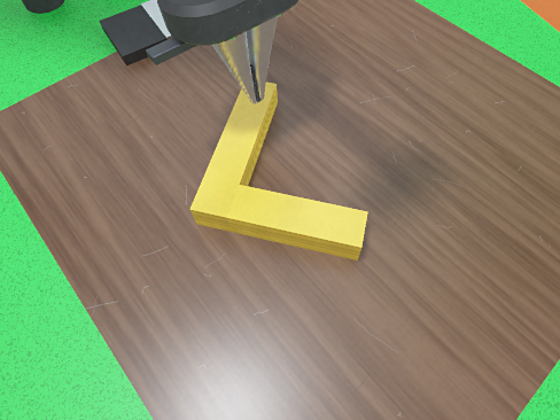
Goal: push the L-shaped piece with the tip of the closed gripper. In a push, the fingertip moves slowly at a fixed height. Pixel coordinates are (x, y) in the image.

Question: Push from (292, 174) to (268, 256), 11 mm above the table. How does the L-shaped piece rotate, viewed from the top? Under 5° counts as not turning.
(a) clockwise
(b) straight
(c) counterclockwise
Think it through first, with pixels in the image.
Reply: In the image, it goes mostly down.
The center of mass is at (262, 177).
The push's line passes right of the center of mass.
Pushing down, right of the center of mass, turns it clockwise.
Answer: a
